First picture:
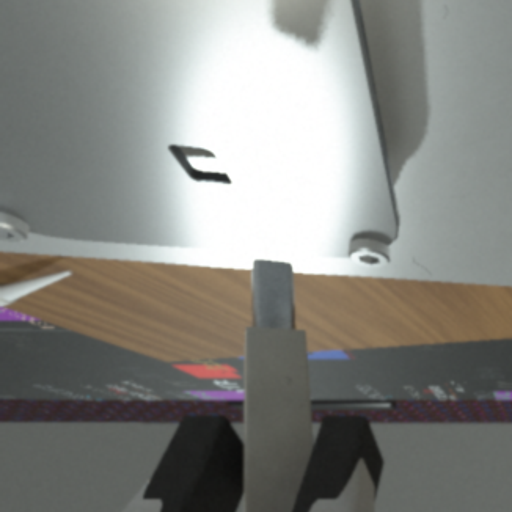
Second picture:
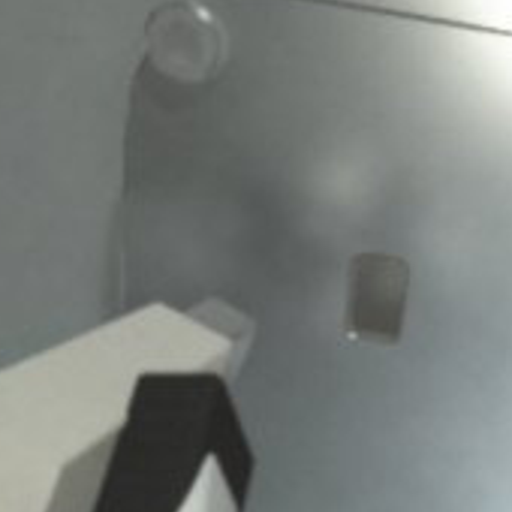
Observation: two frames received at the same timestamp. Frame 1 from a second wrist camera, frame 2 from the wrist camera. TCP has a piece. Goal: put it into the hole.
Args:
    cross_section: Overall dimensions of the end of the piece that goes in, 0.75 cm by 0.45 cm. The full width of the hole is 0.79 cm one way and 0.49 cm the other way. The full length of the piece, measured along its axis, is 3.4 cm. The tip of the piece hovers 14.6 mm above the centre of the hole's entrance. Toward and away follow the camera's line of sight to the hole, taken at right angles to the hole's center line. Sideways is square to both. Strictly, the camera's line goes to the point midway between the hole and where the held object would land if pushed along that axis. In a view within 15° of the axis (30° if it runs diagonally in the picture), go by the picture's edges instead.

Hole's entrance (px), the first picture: (201, 166)
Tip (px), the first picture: (271, 271)
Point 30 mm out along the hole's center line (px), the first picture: (179, 390)
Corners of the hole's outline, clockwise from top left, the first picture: (166, 145), (210, 149), (233, 185), (194, 181)
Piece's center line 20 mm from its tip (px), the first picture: (276, 427)
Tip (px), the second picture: (219, 346)
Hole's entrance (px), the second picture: (376, 298)
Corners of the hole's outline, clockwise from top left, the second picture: (354, 253), (407, 262), (398, 343), (346, 334)
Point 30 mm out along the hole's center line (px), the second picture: (298, 410)
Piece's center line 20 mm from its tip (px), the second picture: (97, 429)
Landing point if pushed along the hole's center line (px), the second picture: (267, 299)
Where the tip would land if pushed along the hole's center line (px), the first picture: (280, 165)
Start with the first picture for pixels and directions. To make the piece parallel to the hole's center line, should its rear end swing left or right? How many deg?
5.3° left
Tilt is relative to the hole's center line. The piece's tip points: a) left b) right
a
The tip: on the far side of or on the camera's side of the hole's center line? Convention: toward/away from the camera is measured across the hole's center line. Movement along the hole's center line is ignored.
Camera's side
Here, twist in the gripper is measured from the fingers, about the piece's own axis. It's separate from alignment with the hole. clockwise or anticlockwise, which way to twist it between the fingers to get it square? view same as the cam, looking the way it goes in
anticlockwise
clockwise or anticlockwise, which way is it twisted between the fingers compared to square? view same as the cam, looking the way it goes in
clockwise
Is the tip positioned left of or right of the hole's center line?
Right
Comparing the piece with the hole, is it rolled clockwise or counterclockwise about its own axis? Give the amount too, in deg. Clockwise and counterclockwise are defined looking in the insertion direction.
18.6° clockwise
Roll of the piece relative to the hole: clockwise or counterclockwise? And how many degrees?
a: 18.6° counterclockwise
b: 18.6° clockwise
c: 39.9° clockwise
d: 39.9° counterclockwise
b
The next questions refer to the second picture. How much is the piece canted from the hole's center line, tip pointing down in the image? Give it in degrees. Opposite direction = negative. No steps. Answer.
1.1
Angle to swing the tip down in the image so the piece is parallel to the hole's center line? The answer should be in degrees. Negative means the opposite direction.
-1.1
